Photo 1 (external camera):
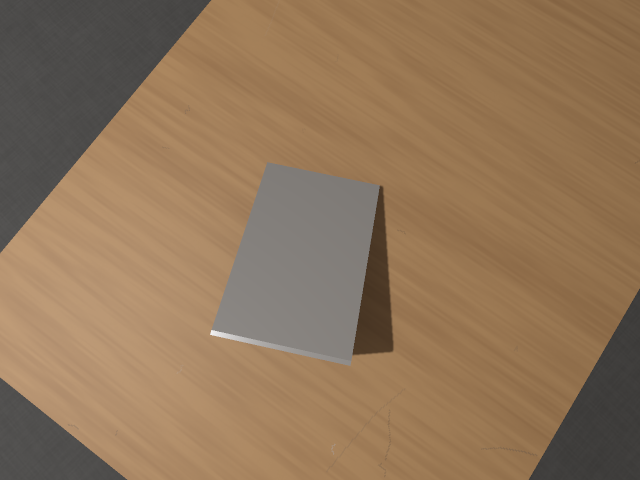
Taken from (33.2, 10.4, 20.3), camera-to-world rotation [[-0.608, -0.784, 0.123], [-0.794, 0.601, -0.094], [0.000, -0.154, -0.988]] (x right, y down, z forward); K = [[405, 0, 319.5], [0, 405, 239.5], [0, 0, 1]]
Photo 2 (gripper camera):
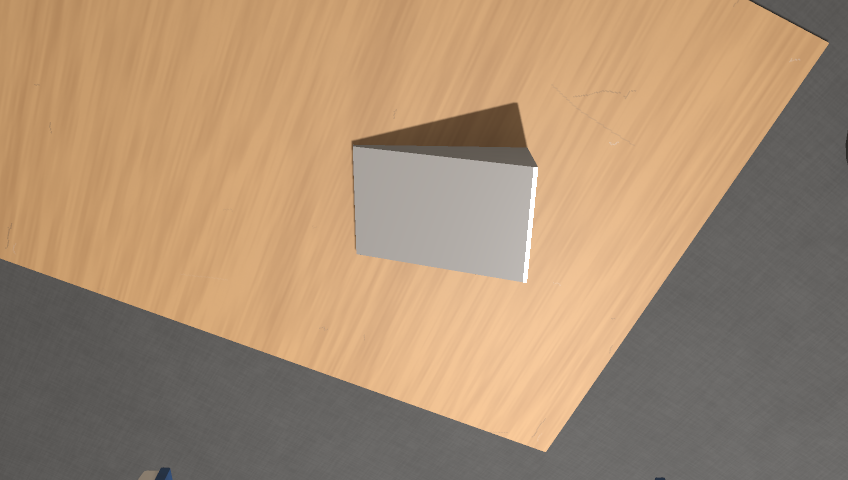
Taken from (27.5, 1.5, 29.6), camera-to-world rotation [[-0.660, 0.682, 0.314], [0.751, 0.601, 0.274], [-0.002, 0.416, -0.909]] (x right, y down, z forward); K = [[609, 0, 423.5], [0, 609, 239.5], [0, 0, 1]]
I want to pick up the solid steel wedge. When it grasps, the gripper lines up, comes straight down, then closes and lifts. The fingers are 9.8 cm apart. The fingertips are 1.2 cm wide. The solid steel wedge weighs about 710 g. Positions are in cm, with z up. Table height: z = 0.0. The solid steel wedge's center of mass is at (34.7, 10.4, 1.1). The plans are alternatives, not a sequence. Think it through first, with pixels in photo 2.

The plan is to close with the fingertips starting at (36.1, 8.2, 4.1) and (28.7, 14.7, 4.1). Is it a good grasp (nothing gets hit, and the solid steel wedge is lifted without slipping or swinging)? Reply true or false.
Open fingertips: (410, 223) and (628, 198)
Their height above the table: 4.1 cm
Way in: clear.
Between the pads: nothing. They close 0.9 cm short of it.
Answer: false

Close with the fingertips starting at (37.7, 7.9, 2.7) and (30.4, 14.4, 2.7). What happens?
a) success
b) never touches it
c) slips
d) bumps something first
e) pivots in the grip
Open fingertips: (384, 232) and (589, 208)
Their height above the table: 2.7 cm
Way in: clear.
The fingers overlap it by 0.5 cm from their tips.
They meet a corner or a slope.
That's too steep for friction to hold.
Answer: c
